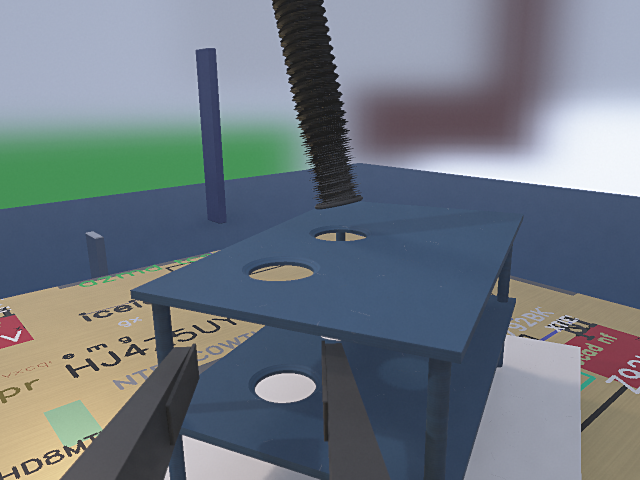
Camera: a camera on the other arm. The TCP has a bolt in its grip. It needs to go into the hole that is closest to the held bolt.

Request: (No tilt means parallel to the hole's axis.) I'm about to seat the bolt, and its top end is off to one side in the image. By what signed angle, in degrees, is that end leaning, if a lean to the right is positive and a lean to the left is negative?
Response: -11°

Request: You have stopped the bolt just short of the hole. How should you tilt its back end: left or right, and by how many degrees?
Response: Right, 11°

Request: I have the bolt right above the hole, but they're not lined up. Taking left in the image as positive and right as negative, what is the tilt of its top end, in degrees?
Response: 11°

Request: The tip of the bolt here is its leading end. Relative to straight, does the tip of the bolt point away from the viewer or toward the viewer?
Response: toward

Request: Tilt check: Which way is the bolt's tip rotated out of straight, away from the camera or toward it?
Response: The tip is rotated 8° toward the camera.
